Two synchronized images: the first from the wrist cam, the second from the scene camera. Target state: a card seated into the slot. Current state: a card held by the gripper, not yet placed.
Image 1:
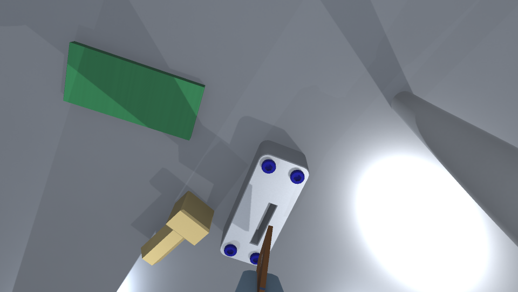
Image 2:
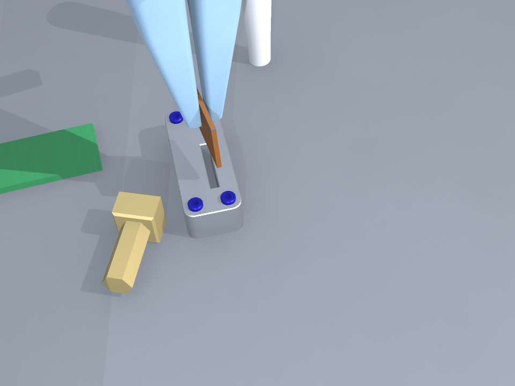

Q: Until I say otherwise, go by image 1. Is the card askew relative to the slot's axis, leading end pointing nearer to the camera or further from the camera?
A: nearer
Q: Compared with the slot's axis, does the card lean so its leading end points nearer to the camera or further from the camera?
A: nearer
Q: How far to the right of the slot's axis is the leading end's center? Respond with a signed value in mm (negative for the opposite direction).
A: +1.2
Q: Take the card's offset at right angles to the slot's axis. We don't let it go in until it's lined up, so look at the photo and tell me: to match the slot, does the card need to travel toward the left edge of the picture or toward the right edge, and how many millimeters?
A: Toward the left edge, 1.2 mm
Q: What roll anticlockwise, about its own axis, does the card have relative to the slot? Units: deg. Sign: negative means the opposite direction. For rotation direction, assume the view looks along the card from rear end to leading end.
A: +9.6
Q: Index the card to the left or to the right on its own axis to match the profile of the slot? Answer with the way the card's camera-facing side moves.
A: right
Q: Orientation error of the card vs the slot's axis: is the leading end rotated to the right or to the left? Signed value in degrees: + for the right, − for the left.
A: +5.9
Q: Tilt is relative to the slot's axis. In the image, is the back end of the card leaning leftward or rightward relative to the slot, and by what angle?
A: Leftward, 5.9°
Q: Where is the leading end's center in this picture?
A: (265, 242)
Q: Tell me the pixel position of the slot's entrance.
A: (263, 224)
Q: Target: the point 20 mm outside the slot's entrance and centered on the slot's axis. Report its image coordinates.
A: (262, 252)
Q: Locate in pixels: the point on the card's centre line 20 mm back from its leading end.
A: (260, 280)
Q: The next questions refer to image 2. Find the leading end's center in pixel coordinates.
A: (209, 145)
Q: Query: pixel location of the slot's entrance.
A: (209, 165)
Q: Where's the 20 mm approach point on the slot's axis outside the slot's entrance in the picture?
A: (205, 135)
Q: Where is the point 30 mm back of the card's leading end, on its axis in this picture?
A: (203, 108)
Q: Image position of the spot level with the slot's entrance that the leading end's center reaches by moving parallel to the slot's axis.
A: (212, 164)
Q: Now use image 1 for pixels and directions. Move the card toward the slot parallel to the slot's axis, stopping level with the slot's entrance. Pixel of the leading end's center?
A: (265, 225)
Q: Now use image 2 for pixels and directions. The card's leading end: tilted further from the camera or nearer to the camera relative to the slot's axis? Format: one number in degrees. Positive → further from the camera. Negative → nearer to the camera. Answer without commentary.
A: +11.5
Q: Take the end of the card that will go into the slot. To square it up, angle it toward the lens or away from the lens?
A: Toward the lens
